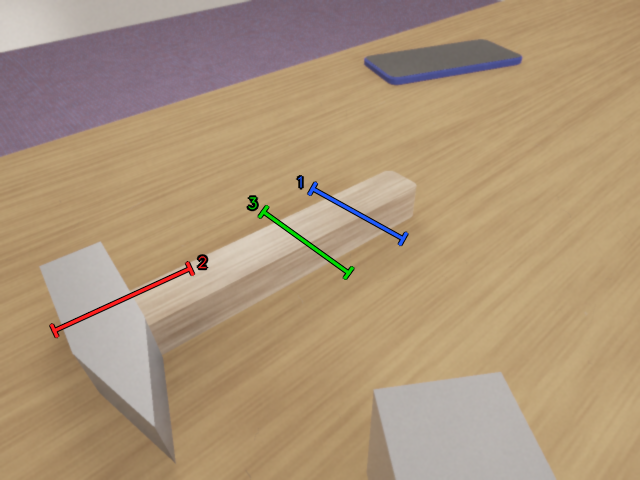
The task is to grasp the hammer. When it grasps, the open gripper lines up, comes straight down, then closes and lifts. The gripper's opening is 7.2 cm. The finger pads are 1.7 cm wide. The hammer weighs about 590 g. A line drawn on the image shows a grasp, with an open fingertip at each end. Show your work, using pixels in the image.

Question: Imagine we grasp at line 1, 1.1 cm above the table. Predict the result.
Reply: Open fingertips: (312, 188) and (403, 238)
Way in: clear.
The fingers overlap it by 1.0 cm from their tips.
Width at the pads: 2.6 cm
Once gripped, the pads press on it about 5° from head-on.
Weight: about 590 g
Center of mass: (128, 319), 13.4 cm horizontally from the middle of where it's gripped
That's more twist than the pads can resist.
Answer: It swings in the fingers, since they grip too far from its center of mass.
